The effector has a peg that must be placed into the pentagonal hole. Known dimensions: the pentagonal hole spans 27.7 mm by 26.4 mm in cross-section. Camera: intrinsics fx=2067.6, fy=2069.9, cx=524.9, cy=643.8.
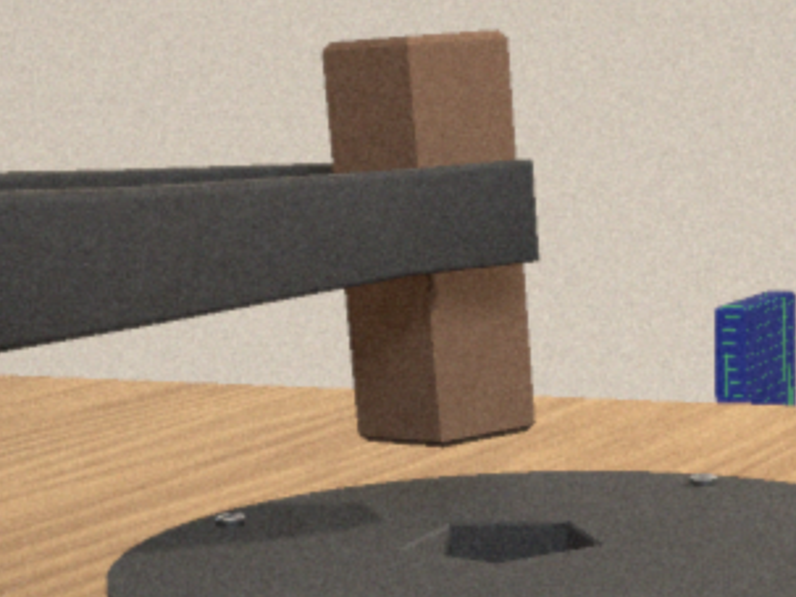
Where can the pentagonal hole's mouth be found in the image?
[503, 539]

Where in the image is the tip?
[449, 432]

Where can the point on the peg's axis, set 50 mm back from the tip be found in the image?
[421, 93]

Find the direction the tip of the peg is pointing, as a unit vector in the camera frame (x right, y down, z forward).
[0.07, 0.96, 0.28]

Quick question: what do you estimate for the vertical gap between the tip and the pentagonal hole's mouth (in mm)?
11 mm

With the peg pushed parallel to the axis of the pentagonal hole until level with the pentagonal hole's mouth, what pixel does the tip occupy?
[452, 505]

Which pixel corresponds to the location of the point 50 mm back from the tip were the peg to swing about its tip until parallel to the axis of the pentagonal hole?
[435, 93]

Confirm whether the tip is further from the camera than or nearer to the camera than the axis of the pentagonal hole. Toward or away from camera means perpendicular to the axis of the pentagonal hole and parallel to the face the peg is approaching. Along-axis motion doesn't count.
further

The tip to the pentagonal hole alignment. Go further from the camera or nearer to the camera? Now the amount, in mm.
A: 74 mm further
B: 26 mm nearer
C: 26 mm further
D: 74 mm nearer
B

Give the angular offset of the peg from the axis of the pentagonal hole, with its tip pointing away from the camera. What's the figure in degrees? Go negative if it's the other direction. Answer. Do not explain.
+0.8

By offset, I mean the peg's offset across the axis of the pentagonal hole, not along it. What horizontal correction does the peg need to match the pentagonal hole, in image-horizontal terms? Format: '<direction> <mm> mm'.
right 7 mm

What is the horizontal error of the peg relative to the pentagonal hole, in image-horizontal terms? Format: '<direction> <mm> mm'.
left 7 mm

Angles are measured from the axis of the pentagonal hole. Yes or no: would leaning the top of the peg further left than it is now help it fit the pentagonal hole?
no

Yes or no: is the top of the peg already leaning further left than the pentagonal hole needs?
yes

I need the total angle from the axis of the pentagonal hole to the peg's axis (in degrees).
2.4°
